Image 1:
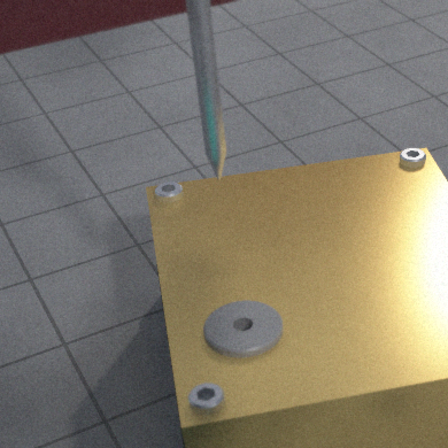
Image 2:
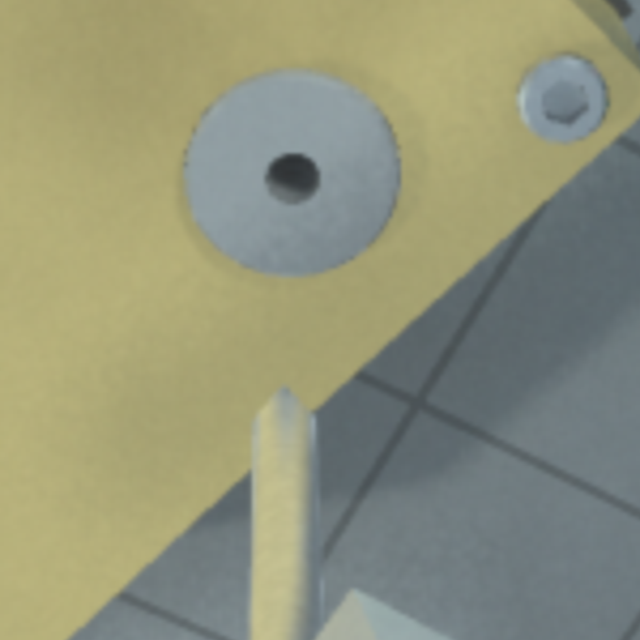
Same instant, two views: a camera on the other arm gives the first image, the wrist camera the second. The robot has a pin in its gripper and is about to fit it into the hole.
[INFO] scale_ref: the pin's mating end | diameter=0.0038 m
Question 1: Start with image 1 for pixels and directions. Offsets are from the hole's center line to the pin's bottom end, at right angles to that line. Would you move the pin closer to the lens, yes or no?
Yes
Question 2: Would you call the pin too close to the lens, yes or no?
No
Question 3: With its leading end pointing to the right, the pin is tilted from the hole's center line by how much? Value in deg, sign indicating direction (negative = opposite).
-1
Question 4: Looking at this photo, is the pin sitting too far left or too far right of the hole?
It's sitting too far left.
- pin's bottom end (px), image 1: (219, 179)
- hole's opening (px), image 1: (242, 324)
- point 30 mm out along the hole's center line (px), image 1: (227, 200)
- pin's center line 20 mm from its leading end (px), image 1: (206, 75)
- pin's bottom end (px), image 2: (284, 389)
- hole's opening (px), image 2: (292, 178)
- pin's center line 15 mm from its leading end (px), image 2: (285, 499)
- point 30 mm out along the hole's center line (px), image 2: (300, 335)
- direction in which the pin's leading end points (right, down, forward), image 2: [-0.06, -0.53, 0.85]
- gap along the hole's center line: 0.0332 m
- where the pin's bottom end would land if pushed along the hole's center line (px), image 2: (278, 207)
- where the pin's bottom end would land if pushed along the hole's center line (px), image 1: (237, 317)
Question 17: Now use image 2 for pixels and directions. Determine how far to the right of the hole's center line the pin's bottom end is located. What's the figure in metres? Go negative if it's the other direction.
-0.0011
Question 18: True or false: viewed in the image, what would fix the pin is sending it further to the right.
True
